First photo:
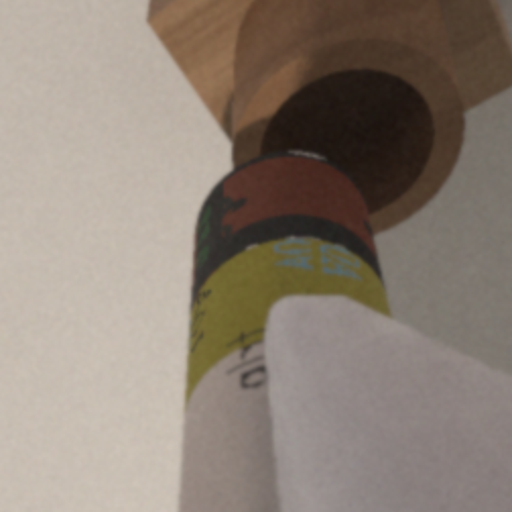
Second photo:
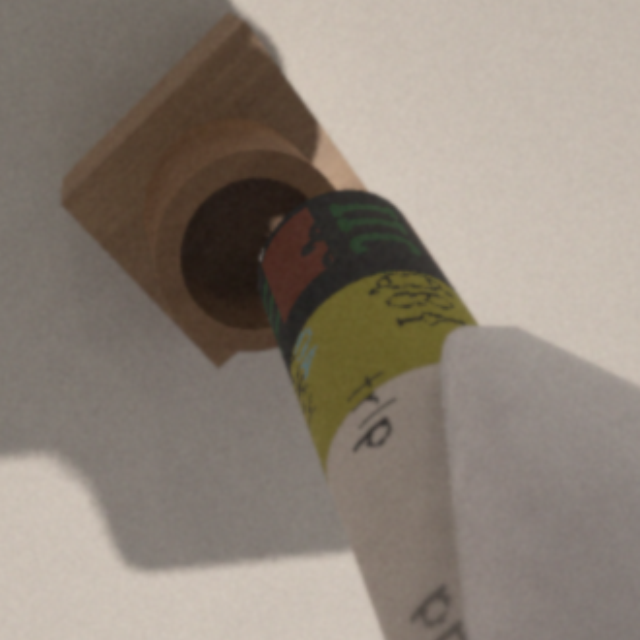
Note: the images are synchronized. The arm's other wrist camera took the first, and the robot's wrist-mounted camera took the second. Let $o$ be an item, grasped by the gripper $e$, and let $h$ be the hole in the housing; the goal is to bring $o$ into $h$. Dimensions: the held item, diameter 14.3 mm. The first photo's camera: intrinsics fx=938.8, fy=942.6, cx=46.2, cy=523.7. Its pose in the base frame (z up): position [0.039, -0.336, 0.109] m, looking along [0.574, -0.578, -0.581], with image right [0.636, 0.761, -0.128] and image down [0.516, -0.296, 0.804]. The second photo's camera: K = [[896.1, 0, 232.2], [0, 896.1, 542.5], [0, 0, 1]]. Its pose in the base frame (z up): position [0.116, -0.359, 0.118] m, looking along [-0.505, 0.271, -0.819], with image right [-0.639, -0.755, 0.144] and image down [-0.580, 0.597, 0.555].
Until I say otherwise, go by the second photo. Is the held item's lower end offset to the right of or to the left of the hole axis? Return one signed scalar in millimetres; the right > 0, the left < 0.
5.5
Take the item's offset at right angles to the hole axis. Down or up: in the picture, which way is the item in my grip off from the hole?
up
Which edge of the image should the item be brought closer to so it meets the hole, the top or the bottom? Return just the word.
bottom
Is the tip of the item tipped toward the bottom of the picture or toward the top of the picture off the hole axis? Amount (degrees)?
up, 10°
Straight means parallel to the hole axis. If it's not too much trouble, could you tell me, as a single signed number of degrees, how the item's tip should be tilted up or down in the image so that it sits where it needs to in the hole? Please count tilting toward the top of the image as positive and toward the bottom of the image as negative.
-10°
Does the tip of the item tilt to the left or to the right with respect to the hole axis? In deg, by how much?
left, 1°
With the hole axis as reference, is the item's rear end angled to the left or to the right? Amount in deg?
right, 1°
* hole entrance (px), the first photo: [344, 150]
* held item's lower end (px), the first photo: [279, 233]
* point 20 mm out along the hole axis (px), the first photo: [359, 301]
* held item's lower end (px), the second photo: [336, 267]
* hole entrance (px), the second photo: [255, 257]
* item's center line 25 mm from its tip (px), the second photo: [422, 437]
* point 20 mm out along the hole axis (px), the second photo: [296, 330]
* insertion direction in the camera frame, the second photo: [-0.14, -0.55, 0.82]
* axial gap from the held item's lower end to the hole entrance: 10.1 mm
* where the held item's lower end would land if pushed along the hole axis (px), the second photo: [311, 236]
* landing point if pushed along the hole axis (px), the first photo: [277, 164]
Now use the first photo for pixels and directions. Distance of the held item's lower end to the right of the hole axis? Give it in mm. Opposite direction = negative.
-5.8
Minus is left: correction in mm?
5.8 mm
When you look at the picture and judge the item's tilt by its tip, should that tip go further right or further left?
The tip should go further right.
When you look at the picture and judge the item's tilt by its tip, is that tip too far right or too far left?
The tip is too far left.
